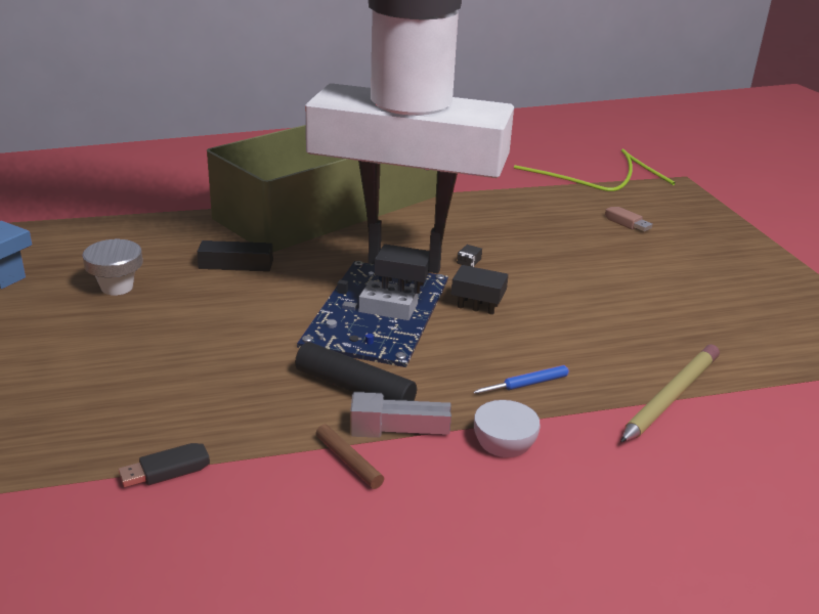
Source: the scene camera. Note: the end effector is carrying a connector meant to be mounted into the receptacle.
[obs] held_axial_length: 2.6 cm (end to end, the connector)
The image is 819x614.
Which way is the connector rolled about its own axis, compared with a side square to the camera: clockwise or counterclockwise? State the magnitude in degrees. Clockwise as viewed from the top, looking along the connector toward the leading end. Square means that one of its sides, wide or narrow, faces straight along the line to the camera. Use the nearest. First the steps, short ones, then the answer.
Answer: Across its leading end, its midline runs from [384, 283] to [420, 288]
Square to the camera, that would run from [384, 285] to [421, 286]
So it's rolled about 13° clockwise
=> clockwise, 13°

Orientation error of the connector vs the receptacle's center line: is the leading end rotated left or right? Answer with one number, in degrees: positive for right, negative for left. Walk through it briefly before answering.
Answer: Leading end at [402, 286]
20 mm back along its center line: [403, 261]
If it were straight, that would be at [403, 261]
The difference has a component of 0.0 px right
At about 1.38 px/mm, that's 0.0 / 1.38 = 0.0 mm
Its top leans asin(0.0 / 20) = 0° that way
=> 0

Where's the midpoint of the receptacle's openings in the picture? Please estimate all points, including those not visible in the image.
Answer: [389, 292]

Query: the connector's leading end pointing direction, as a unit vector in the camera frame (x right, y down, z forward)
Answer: [-0.05, 0.86, 0.51]

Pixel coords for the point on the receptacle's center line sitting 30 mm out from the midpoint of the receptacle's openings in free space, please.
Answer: [390, 255]

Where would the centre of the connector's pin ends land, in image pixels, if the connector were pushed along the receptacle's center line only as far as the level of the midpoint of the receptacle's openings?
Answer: [402, 291]

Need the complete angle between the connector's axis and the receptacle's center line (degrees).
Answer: 0°

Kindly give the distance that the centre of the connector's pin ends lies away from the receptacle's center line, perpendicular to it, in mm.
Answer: 10.0 mm
